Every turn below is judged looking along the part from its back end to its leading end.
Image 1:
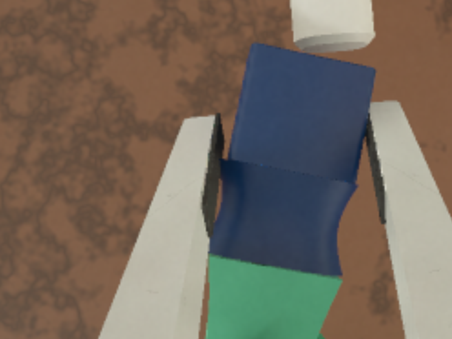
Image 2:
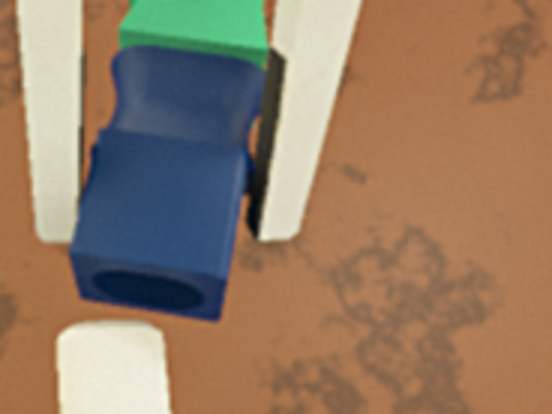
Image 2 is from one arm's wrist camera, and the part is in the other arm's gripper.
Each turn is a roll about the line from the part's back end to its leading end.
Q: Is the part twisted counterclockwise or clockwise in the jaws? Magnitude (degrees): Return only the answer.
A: clockwise, 9 degrees
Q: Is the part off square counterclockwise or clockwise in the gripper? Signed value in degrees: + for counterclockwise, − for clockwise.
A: -9
